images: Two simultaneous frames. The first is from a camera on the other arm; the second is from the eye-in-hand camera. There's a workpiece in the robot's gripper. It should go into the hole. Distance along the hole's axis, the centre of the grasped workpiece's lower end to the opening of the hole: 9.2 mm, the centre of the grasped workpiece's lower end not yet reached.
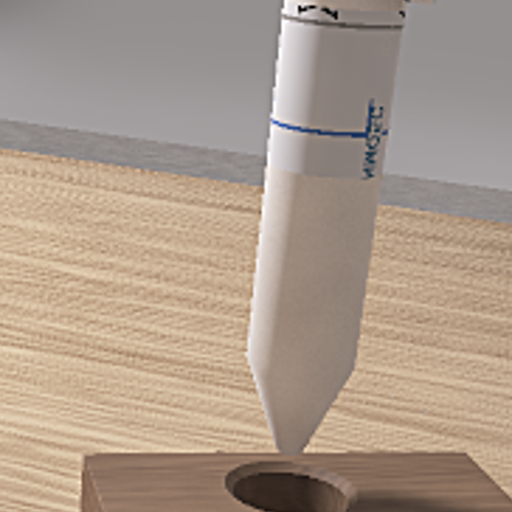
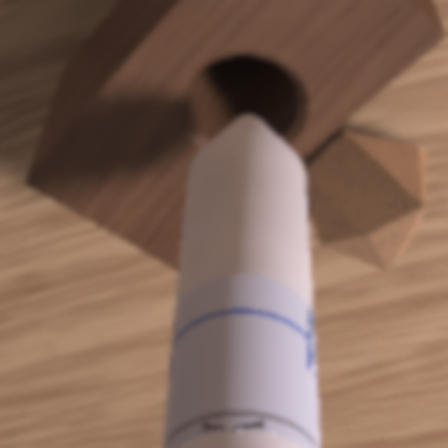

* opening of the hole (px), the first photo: [291, 488]
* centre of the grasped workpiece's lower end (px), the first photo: [289, 450]
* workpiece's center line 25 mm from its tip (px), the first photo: [302, 345]
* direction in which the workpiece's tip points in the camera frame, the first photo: [-0.07, 0.92, 0.38]
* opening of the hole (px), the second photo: [242, 107]
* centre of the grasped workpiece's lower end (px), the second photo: [247, 126]
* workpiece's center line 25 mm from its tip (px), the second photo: [246, 190]
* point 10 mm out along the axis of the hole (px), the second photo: [241, 130]
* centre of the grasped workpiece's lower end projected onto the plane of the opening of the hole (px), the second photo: [248, 105]
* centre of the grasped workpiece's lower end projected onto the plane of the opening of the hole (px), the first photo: [285, 486]
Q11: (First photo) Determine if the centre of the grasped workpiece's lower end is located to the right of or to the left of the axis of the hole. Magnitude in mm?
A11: 1.4 mm left
